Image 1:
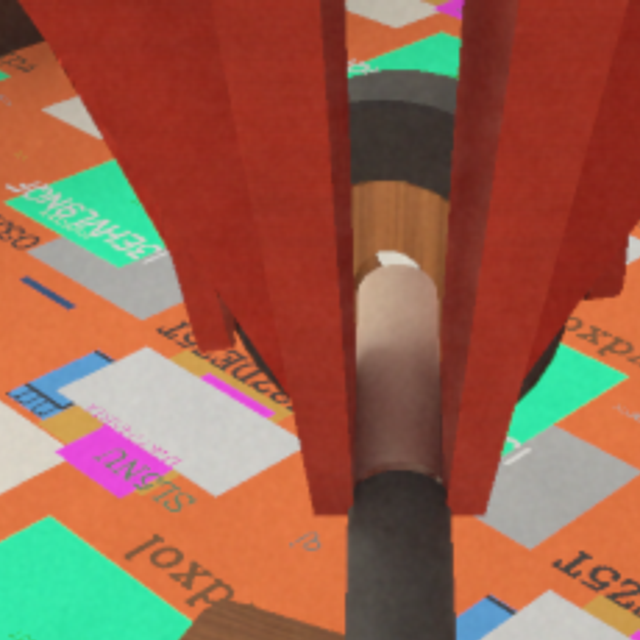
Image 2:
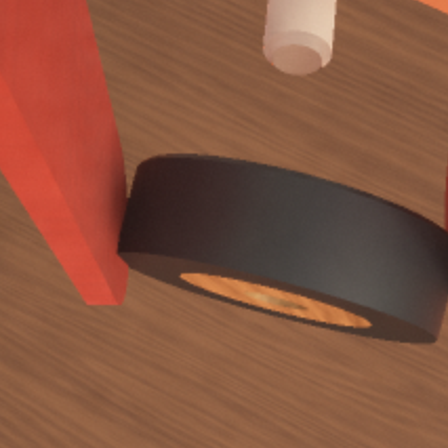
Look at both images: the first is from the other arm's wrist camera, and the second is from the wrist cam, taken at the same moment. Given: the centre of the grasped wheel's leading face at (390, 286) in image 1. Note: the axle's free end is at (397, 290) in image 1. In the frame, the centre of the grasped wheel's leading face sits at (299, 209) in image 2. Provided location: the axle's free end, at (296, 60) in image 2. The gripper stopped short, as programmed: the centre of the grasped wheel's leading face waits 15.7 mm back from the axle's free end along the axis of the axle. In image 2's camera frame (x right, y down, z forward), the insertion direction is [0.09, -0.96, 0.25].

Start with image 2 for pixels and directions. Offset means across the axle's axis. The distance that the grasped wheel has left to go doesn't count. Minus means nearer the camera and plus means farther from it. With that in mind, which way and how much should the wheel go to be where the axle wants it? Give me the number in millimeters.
-11.7 mm
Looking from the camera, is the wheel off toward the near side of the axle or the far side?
Far side
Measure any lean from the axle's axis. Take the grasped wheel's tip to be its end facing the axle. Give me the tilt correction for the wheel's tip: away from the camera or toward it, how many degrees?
Away from the camera, 16°
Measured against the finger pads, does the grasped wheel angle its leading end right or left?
Right
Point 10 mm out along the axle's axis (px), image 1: (396, 236)
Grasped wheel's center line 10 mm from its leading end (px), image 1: (405, 256)
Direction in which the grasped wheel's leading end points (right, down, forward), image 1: [-0.20, 0.61, -0.77]
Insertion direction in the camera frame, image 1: [0.00, 0.80, -0.60]
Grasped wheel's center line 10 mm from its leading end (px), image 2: (281, 279)
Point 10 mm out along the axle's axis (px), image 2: (290, 127)
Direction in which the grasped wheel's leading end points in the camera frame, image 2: [0.25, -0.97, -0.02]
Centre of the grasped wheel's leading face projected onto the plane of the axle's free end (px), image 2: (307, 109)
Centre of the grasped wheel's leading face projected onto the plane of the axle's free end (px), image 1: (391, 369)
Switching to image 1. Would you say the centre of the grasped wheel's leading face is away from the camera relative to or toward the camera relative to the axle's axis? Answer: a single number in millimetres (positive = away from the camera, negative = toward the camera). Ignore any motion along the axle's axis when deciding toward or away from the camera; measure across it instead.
11.8
